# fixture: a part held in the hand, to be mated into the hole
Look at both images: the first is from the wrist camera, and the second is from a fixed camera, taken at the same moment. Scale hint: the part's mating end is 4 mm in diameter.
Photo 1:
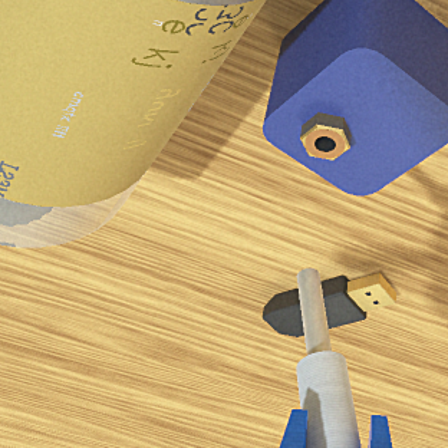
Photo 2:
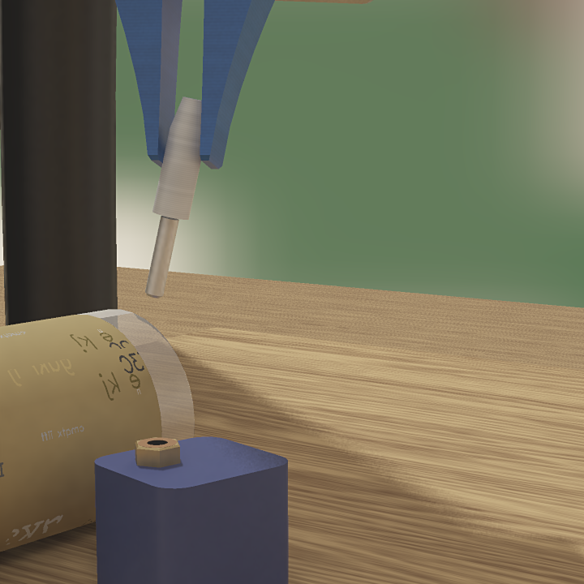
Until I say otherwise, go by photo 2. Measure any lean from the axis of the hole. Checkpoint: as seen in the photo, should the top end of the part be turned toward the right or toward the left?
left
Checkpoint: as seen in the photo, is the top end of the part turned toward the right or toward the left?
right
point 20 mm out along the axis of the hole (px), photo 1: [316, 217]
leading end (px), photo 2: [153, 296]
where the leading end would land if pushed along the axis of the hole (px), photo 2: [156, 442]
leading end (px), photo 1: [307, 272]
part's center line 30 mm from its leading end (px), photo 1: [332, 440]
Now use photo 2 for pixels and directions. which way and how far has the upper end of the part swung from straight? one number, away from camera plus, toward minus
-2°
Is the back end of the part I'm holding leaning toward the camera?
Yes.
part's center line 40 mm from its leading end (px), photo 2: [191, 114]
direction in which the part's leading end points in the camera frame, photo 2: [-0.22, 0.96, 0.15]
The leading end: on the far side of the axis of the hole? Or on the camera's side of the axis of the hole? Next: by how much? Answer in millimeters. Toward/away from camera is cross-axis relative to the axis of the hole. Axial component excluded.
0 mm
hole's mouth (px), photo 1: [325, 144]
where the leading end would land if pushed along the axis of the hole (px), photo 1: [323, 144]
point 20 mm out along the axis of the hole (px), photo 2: [155, 353]
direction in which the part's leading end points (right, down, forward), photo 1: [-0.17, -0.64, 0.75]
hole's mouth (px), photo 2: [157, 442]
